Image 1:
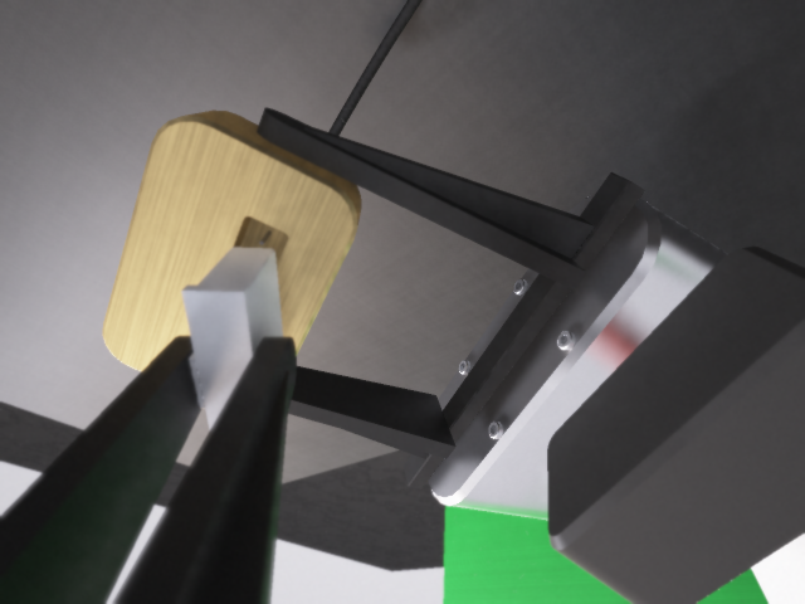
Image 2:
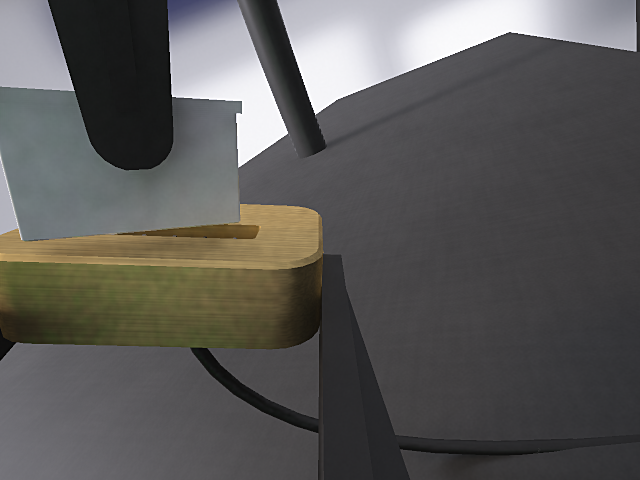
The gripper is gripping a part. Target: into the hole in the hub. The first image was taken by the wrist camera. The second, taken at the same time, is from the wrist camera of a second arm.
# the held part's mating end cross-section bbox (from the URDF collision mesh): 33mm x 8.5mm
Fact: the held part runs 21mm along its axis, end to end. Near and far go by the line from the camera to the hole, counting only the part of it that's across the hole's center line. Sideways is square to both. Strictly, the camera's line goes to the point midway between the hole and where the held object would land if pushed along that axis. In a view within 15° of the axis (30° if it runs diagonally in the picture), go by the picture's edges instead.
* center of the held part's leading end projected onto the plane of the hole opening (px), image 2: (145, 239)
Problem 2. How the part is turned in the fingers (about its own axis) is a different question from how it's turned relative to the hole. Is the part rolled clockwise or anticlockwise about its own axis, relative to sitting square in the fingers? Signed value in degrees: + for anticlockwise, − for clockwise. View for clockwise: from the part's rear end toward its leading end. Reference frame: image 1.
-1
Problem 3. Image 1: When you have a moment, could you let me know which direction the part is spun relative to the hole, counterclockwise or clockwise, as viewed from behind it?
Counterclockwise
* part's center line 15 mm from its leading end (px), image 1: (240, 364)
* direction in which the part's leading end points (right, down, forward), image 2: [-0.04, 0.94, 0.34]
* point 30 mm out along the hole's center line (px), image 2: (155, 60)
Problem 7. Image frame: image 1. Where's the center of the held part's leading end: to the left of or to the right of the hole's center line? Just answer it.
right
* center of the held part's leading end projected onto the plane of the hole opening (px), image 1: (264, 316)
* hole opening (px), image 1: (239, 294)
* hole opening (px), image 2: (173, 229)
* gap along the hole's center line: 2.7 mm
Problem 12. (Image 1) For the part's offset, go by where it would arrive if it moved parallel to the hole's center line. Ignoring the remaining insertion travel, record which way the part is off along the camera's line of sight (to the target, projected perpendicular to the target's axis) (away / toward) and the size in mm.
Away, 1.9 mm
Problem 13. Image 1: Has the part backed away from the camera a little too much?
Yes
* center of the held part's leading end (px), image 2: (143, 224)
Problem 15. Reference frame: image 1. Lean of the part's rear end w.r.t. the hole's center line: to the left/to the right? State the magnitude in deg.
0°
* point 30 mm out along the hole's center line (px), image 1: (179, 382)
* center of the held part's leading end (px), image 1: (261, 323)
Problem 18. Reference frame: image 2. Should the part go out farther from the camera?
Yes
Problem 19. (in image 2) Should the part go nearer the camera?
No
